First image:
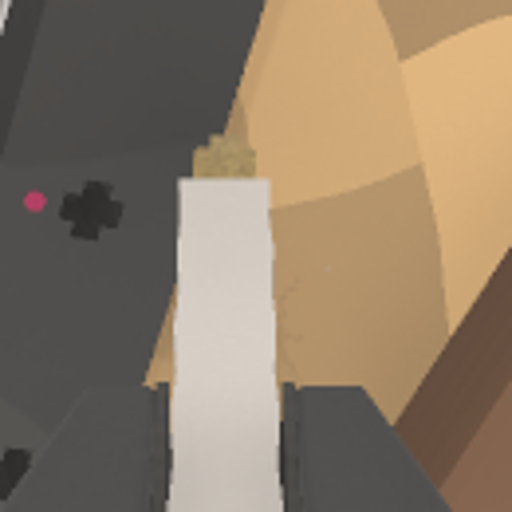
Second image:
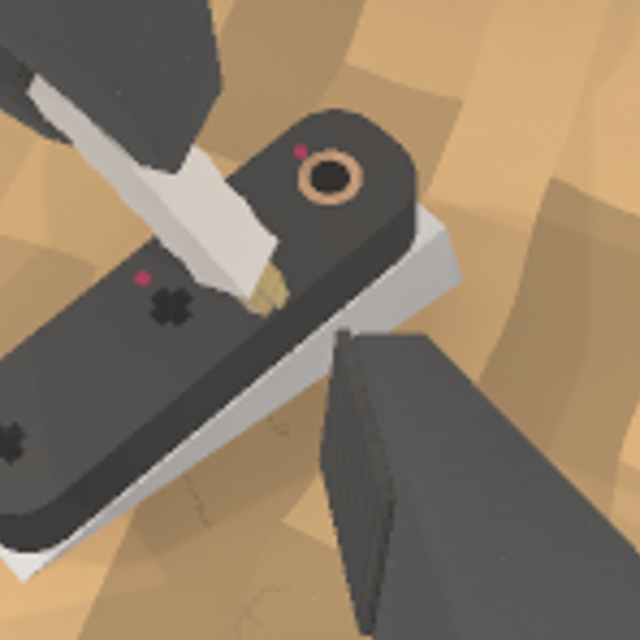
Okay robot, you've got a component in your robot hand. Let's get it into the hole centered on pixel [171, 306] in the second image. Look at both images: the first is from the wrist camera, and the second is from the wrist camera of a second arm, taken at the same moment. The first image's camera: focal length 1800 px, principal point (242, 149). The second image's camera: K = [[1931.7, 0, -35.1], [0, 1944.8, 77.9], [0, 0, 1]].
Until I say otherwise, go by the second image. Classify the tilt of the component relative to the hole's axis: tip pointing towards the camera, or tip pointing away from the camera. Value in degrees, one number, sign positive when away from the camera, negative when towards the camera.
-2.1
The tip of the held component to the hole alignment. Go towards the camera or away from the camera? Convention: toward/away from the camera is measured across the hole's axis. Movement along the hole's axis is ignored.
Away
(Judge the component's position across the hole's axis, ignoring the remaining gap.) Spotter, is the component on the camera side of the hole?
Yes
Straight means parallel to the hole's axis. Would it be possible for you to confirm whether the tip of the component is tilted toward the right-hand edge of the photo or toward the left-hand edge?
It is tilted toward the right-hand edge.
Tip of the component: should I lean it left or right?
Left.
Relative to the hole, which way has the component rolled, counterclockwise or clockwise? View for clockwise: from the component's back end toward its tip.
Counterclockwise
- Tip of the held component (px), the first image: (225, 157)
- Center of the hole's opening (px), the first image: (91, 210)
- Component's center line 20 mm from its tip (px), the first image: (225, 279)
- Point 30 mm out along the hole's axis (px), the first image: (168, 350)
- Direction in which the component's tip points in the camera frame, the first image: [-0.01, -0.53, 0.85]
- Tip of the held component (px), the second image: (269, 297)
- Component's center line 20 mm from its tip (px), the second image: (208, 228)
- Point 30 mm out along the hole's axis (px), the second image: (146, 191)
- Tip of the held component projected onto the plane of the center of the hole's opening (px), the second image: (270, 312)
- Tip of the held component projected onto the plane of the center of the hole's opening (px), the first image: (213, 142)
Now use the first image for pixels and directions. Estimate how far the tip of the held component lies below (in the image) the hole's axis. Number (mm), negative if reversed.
-6
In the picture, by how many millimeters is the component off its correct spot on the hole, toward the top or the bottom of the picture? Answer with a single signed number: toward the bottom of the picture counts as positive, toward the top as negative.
-6 mm
